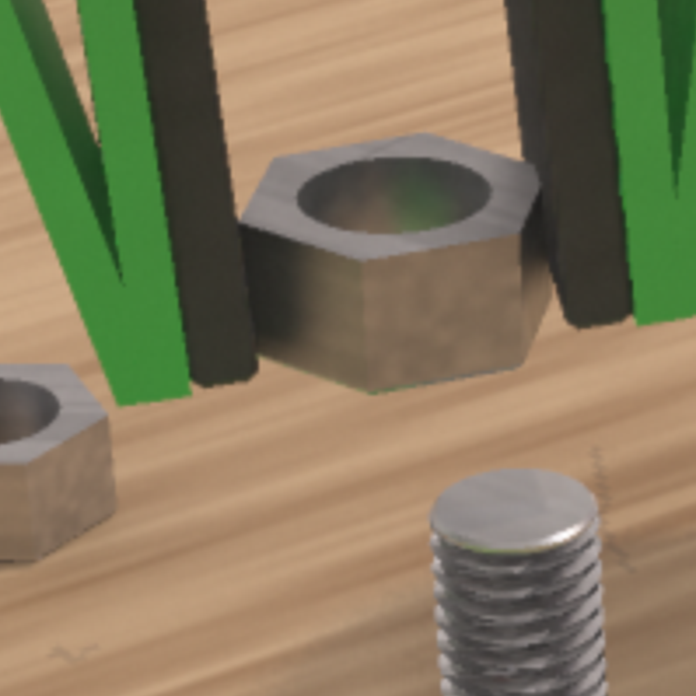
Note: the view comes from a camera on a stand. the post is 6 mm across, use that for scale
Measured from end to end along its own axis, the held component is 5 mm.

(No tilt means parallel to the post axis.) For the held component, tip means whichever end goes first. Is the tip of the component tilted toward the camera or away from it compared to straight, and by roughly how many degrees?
Toward the camera, 2°
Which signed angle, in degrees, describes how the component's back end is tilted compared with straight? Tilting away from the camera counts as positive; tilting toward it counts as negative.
+2°
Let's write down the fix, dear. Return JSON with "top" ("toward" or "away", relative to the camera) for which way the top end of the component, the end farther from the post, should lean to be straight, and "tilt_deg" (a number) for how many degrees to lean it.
{"top": "toward", "tilt_deg": 2}
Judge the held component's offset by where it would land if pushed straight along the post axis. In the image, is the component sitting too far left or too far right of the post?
Left
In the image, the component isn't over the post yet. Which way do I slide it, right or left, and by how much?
Right, 3.5 mm
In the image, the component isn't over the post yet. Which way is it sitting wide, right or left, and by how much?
Left, 3.5 mm
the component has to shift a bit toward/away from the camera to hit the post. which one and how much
toward, 2.7 mm
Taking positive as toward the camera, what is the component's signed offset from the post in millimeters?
-2.7 mm
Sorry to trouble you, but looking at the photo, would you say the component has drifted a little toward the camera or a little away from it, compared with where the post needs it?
away
